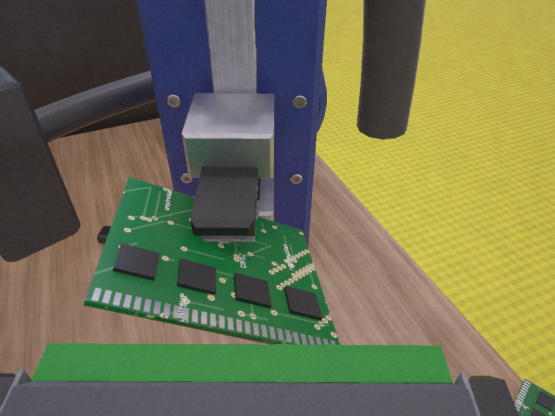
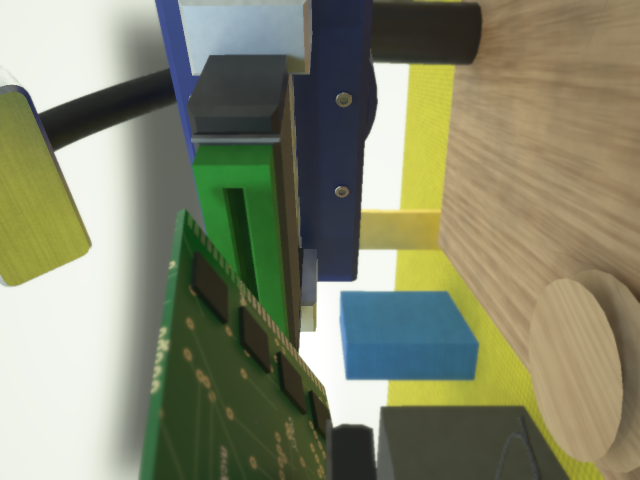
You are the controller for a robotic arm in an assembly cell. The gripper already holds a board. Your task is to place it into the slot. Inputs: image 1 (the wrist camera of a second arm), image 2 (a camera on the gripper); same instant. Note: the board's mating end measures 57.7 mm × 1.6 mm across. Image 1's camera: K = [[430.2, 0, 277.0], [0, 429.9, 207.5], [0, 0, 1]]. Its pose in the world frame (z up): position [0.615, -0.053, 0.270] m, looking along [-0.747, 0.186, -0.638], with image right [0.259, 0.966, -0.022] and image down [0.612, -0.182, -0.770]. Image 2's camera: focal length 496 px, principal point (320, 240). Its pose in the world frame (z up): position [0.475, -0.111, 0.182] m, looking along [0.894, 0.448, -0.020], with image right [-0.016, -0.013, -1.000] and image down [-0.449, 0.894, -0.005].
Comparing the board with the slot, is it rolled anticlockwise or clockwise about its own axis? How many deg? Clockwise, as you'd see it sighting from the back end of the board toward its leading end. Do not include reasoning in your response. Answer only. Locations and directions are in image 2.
Anticlockwise, 24.5 deg
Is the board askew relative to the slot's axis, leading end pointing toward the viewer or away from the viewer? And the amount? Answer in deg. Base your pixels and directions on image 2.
Away, 9.5 deg
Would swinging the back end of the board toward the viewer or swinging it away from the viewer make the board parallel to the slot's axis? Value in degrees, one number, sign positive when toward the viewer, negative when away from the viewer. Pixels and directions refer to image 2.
-9.5
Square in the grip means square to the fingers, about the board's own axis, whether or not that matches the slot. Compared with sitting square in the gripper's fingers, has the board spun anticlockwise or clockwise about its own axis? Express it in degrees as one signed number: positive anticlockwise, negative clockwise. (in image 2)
25.2
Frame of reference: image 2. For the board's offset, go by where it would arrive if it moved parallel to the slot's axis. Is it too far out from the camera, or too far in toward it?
Too far in toward the camera, 5.7 mm.
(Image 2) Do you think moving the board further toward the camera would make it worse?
Yes
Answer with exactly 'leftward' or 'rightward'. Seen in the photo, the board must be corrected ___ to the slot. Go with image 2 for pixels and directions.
leftward
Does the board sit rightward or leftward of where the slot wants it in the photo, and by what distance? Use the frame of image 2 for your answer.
Rightward, 3.1 mm
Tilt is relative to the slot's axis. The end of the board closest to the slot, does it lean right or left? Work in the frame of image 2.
It leans left.
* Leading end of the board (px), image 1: (225, 333)
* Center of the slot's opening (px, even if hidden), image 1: (246, 364)
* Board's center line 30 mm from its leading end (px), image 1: (222, 249)
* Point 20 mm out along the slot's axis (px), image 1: (251, 281)
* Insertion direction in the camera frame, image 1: [0.00, 0.66, -0.76]
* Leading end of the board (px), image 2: (262, 312)
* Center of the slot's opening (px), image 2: (250, 294)
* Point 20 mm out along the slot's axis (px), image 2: (239, 370)
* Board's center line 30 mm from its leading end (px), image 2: (275, 439)
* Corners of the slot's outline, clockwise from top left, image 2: (225, 189), (242, 189), (268, 368), (256, 368)
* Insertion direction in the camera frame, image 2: [0.01, -0.67, 0.75]
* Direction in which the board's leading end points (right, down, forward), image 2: [-0.16, -0.55, 0.82]
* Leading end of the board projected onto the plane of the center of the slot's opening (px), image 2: (266, 279)
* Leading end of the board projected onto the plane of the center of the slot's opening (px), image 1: (221, 375)
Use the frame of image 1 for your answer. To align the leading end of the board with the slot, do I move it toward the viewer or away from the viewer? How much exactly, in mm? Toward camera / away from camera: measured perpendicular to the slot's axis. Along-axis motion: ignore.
Toward, 4.6 mm
